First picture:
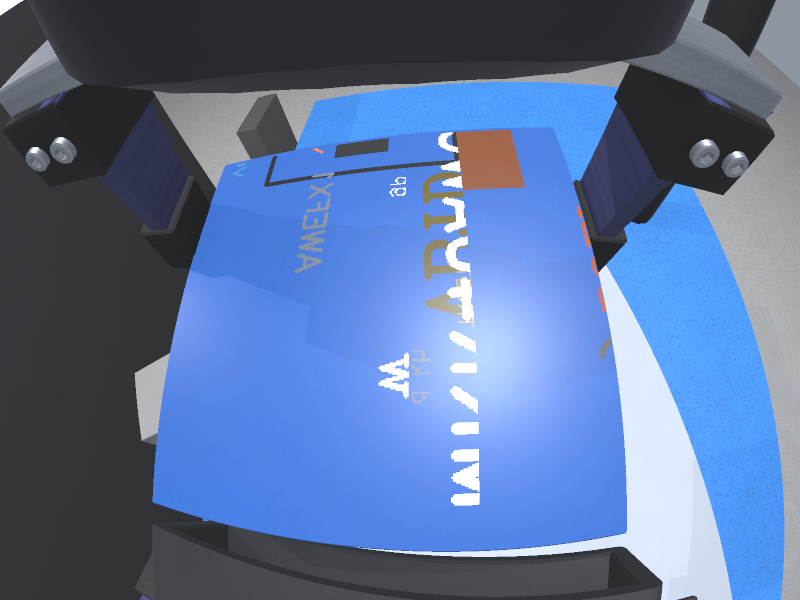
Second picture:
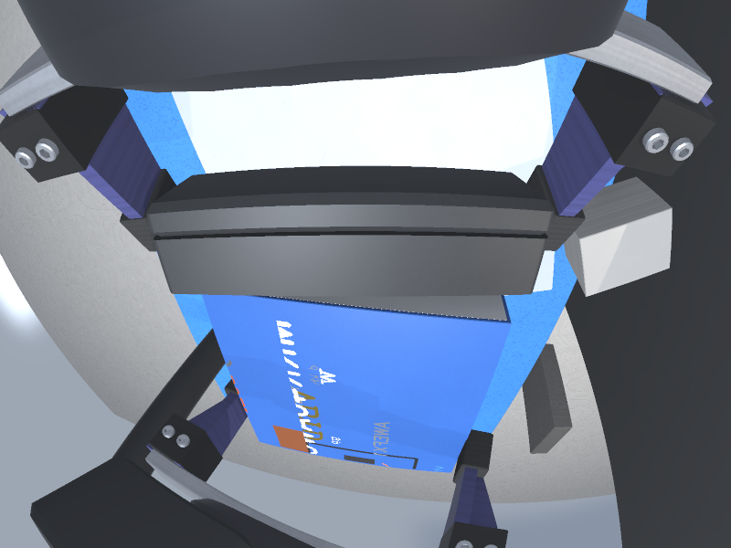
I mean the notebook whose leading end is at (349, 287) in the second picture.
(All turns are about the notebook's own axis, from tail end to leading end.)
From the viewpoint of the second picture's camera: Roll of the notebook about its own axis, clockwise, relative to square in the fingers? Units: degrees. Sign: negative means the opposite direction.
-10
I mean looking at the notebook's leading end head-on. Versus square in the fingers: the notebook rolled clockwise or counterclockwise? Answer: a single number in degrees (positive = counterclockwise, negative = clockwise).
10
